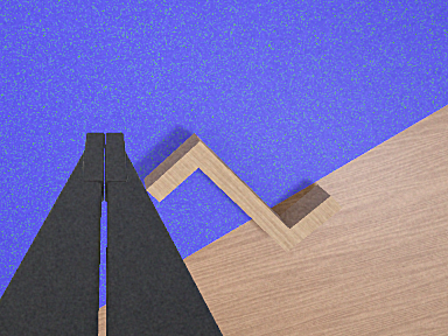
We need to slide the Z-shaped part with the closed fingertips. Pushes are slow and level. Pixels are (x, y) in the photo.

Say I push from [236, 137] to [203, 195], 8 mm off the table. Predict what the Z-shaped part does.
It slides, and turns counterclockwise by about 30° (seen from above).
